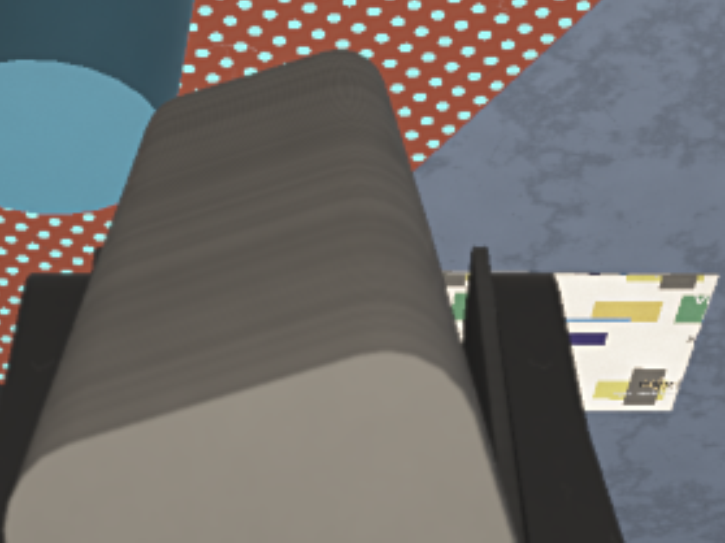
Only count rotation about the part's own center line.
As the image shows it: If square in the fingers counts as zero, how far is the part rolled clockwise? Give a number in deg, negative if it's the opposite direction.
-17
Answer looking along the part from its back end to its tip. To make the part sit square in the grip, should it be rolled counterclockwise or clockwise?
Clockwise
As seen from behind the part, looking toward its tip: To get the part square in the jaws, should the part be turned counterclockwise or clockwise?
Clockwise
